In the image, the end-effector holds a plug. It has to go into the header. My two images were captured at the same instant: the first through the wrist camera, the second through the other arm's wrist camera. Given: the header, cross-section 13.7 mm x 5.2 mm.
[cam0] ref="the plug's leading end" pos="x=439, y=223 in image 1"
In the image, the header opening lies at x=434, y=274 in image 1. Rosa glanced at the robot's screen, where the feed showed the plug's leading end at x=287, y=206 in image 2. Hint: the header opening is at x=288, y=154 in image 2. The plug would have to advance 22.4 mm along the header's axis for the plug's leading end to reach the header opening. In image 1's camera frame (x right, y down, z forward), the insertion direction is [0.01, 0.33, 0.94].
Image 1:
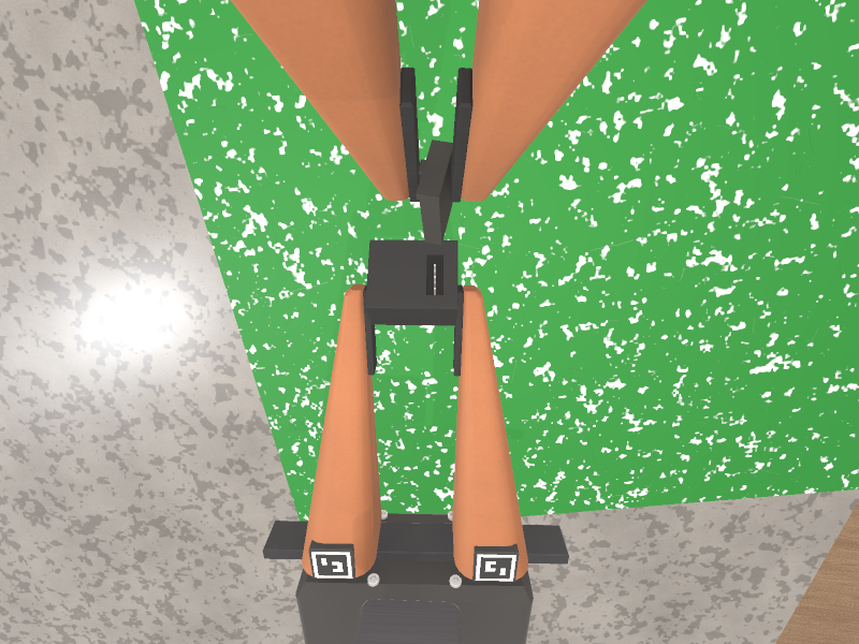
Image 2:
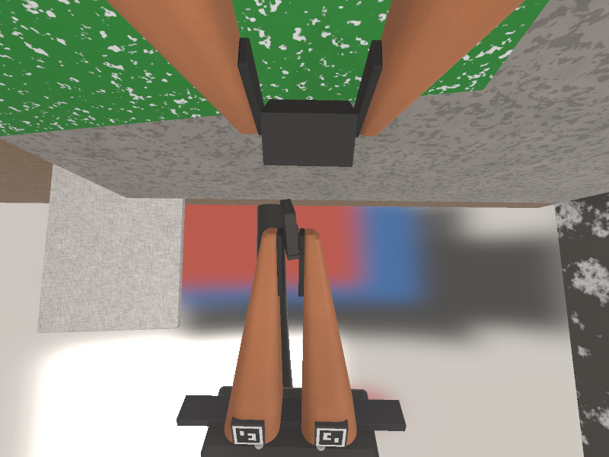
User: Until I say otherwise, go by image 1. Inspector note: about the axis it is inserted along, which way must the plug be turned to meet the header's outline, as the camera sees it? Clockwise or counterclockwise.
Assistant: counterclockwise
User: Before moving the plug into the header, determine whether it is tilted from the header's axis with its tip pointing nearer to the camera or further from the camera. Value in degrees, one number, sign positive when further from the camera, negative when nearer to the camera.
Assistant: 0
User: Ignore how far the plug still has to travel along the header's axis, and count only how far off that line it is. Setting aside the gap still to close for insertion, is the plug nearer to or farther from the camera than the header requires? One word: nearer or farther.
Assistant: farther
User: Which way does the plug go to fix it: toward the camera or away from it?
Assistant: Toward the camera, 4 mm.
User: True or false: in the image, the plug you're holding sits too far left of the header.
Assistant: False
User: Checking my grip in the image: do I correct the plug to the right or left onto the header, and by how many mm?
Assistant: Left, 1 mm
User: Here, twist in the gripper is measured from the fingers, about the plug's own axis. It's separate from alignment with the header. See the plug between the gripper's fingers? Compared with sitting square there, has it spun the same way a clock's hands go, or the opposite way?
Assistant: It has spun the same way as a clock's hands, by 13°.
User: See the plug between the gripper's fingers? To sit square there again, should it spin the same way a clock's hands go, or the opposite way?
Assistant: It should spin the opposite way to a clock's hands, by 13°.
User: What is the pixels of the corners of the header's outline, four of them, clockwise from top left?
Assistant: x=426, y=254, x=443, y=255, x=443, y=295, x=426, y=294
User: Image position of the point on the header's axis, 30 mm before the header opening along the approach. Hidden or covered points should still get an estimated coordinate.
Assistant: x=435, y=220
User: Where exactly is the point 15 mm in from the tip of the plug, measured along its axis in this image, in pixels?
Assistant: x=436, y=187
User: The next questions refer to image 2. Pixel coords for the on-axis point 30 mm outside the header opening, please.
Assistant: x=289, y=227
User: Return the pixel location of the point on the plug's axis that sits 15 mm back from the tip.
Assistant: x=289, y=237
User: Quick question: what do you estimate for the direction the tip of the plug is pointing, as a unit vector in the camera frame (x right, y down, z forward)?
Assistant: [-0.04, -0.85, -0.53]
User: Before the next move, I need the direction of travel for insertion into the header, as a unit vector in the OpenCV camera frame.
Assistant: [0.01, -0.85, -0.53]
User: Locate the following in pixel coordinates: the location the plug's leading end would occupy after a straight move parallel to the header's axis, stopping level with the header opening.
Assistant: x=286, y=150
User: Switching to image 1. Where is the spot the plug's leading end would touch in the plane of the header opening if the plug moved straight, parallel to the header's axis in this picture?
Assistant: x=438, y=262
